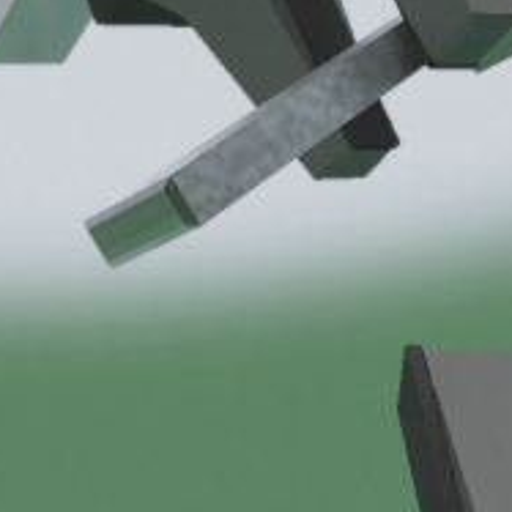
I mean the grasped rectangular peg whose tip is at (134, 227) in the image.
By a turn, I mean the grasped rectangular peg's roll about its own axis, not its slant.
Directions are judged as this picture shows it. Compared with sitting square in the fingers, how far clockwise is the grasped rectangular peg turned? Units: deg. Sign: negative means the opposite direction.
16
